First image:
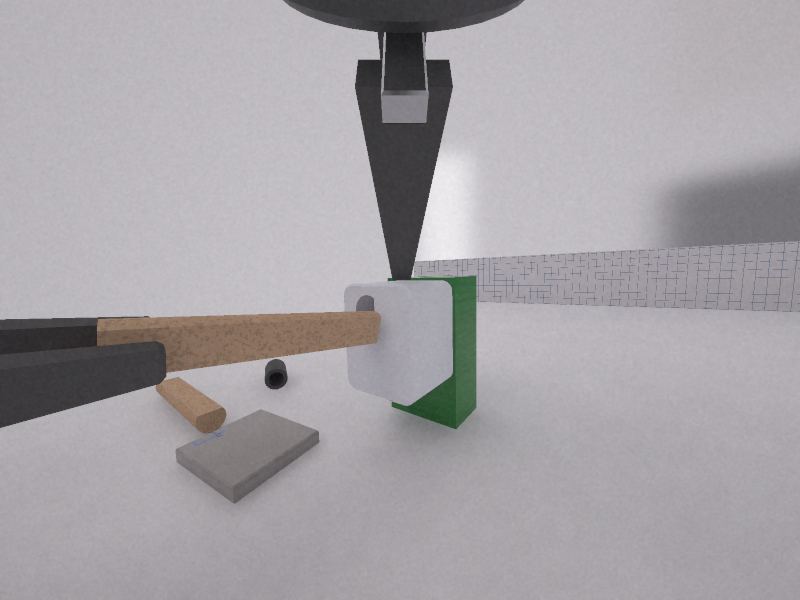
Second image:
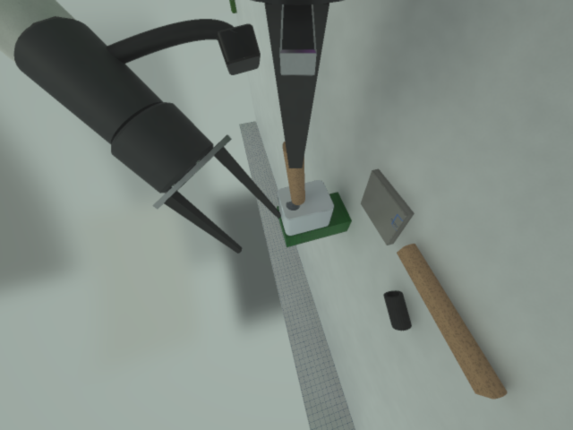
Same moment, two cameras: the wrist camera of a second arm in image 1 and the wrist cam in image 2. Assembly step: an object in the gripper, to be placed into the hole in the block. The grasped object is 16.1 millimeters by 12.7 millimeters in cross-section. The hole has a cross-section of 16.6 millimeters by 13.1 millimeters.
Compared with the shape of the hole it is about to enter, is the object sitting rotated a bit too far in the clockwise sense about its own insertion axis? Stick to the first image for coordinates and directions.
Yes
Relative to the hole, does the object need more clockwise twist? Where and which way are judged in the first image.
No.
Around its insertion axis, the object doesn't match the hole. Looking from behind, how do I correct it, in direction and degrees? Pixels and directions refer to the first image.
Counter-clockwise by 10.1°
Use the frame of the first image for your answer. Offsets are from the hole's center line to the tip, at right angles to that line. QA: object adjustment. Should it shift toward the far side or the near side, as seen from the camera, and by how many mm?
Far side, 3.0 mm
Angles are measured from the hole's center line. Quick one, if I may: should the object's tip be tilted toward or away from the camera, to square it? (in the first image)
Away
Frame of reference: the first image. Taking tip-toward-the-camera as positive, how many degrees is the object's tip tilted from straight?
5.9 degrees
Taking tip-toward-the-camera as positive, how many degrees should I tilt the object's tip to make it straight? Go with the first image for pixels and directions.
-5.9 degrees
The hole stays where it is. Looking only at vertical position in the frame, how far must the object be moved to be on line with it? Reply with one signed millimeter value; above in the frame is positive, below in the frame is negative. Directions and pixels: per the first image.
+8.3 mm
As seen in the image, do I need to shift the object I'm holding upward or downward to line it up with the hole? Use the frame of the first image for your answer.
upward
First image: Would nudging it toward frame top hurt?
No
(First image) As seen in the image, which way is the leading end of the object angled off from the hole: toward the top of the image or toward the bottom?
bottom
